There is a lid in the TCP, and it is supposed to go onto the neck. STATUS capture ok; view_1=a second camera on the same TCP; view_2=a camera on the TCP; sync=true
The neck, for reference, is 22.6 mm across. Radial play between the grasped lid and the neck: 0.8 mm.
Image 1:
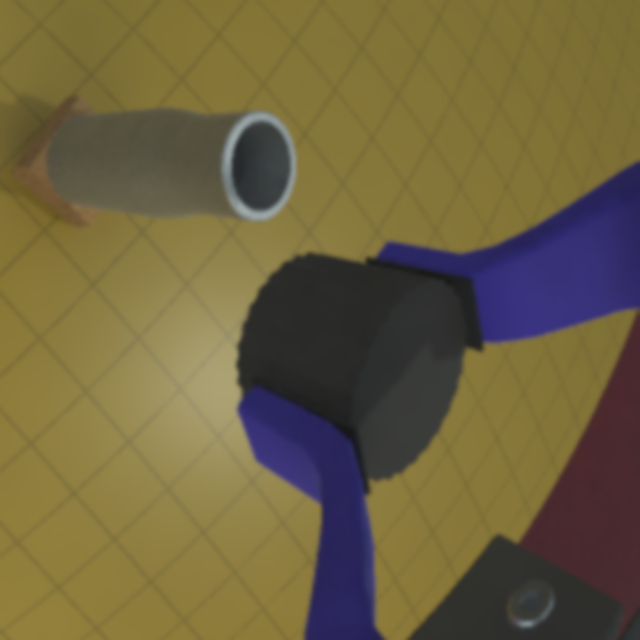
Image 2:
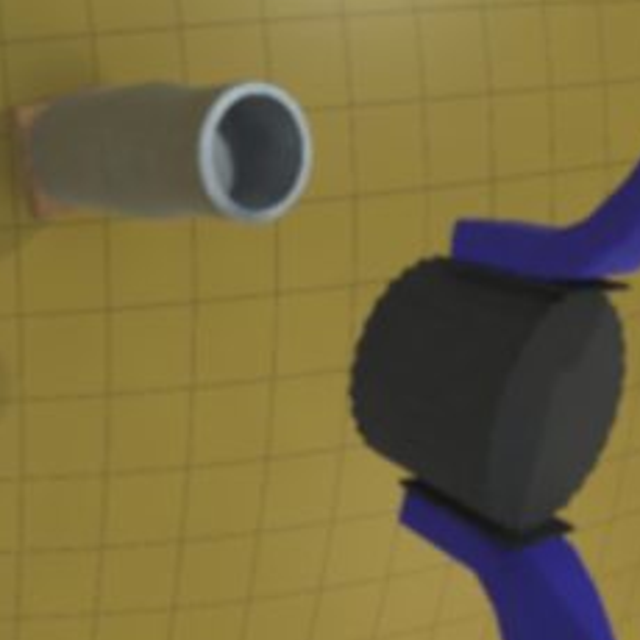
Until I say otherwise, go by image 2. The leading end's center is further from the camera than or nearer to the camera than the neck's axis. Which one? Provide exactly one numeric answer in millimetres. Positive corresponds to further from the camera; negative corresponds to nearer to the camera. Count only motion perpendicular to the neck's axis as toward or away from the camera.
17.9
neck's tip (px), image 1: (262, 166)
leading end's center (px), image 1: (297, 338)
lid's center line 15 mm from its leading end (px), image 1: (357, 361)
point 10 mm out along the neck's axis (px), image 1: (294, 167)
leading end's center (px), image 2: (423, 358)
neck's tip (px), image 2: (259, 151)
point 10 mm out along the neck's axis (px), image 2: (294, 152)
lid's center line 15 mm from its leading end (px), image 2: (495, 386)
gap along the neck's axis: 28.0 mm
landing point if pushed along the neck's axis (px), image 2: (314, 324)
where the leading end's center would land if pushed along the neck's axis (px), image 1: (204, 307)
